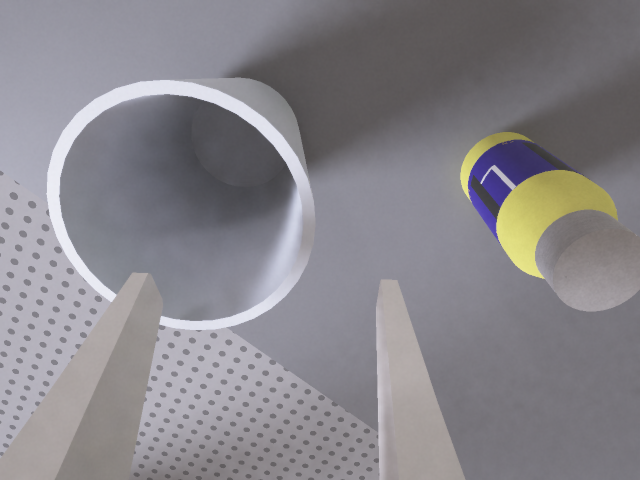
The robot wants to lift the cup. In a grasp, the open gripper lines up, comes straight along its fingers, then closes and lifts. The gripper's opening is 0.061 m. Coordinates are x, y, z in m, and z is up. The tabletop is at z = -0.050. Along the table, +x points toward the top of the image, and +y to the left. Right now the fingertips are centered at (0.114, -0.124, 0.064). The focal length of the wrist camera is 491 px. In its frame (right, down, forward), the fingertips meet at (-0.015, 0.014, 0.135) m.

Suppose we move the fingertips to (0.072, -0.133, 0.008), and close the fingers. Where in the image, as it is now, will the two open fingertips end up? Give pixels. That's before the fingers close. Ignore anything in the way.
(237, 305) and (384, 309)

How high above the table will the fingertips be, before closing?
0.058 m

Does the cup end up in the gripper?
No.

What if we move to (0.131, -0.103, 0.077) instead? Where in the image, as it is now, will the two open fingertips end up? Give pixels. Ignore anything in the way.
(39, 248) and (294, 254)

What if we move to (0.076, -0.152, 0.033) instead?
(275, 335) and (443, 340)

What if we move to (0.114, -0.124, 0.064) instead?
(156, 285) and (378, 291)

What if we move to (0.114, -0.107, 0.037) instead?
(133, 243) and (319, 248)
